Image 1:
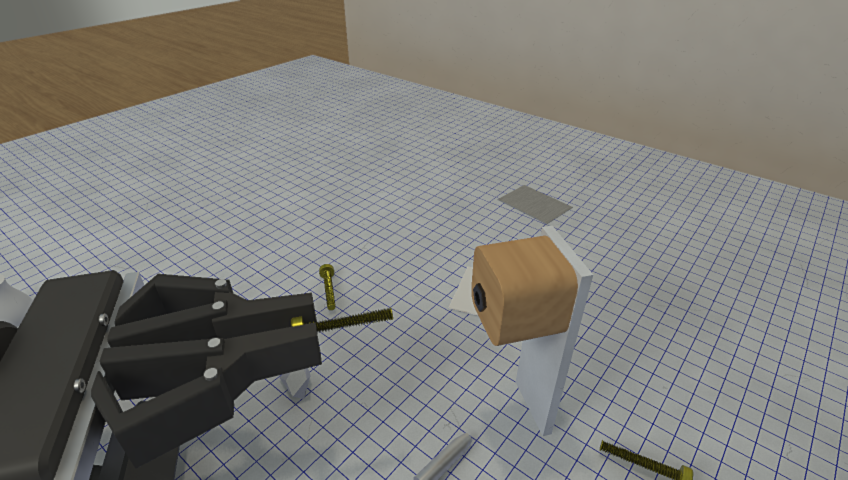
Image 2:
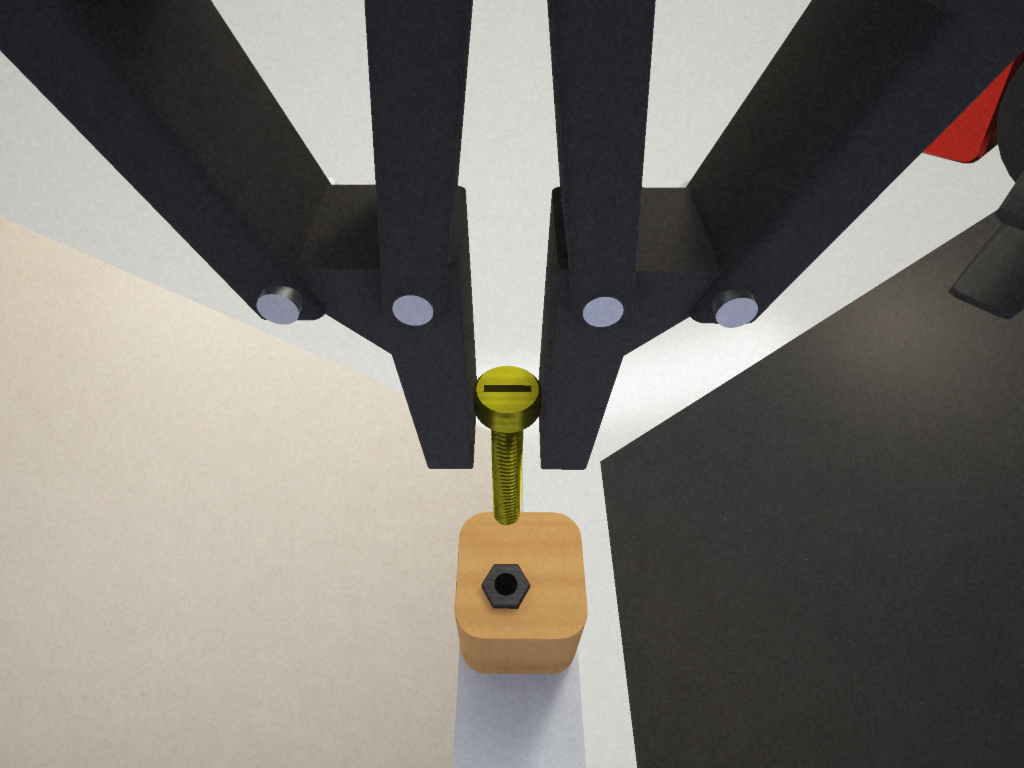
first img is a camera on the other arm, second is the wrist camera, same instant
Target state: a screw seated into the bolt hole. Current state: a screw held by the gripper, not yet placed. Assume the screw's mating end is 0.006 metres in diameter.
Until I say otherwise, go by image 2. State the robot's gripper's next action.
It's lined up and straight, so slide it straight in.
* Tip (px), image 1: [392, 313]
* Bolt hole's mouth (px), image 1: [477, 298]
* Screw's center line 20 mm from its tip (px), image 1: [346, 321]
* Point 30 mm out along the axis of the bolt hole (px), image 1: [414, 309]
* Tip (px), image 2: [506, 514]
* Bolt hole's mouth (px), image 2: [505, 584]
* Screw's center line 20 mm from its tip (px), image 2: [507, 464]
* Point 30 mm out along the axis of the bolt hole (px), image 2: [506, 534]
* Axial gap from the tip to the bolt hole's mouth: 40.0 mm
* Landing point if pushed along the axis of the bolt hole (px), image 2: [505, 584]
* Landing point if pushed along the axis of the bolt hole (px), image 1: [477, 298]
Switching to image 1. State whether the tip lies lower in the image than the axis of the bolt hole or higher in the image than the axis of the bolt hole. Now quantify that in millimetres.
0.0 mm
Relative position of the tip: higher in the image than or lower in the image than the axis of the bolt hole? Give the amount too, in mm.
0.0 mm
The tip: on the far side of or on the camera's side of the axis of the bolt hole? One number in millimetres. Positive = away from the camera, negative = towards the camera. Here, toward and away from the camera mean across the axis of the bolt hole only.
0.0
